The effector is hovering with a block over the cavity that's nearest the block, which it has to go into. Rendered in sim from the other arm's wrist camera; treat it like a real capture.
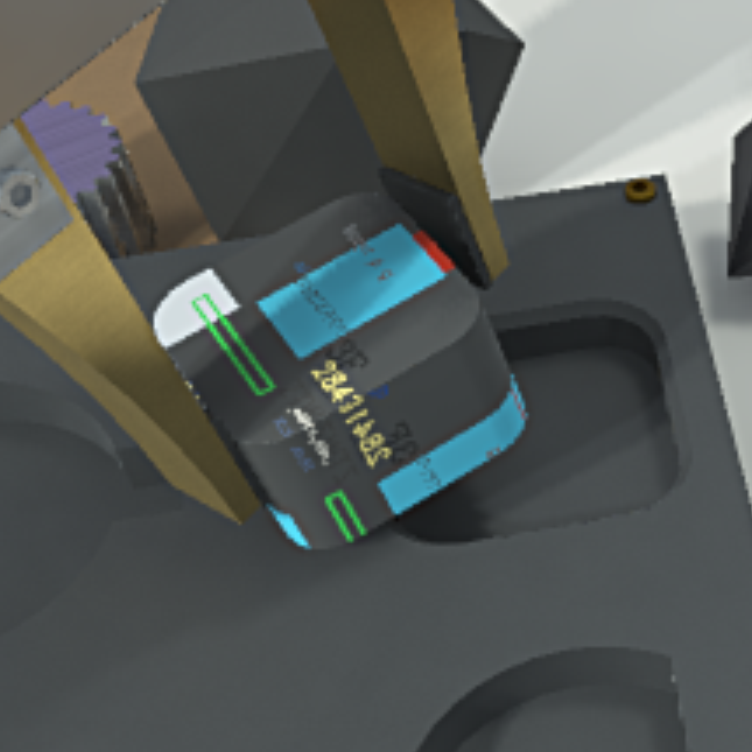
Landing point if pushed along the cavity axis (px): (378, 441)

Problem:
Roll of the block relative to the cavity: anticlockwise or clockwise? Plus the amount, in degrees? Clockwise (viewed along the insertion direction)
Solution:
Anticlockwise, 22°

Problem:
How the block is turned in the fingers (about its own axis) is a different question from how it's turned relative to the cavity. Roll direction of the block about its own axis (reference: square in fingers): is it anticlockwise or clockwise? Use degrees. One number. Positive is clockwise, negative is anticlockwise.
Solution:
20
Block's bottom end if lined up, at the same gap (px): (521, 393)
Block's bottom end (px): (371, 420)

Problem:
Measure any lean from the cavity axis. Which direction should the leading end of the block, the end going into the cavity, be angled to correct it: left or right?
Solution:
left

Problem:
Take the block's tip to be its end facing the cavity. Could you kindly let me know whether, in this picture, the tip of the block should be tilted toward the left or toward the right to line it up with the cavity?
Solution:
The tip should be tilted toward the left.
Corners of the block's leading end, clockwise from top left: (205, 414), (425, 289), (544, 426), (310, 567)
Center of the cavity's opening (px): (525, 415)
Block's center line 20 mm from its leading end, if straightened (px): (341, 328)
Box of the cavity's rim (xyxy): [373, 298, 690, 546]
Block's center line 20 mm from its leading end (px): (324, 332)

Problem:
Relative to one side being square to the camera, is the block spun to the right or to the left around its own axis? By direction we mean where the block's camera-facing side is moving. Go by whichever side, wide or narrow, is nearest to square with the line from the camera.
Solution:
Right
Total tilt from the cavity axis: 7°
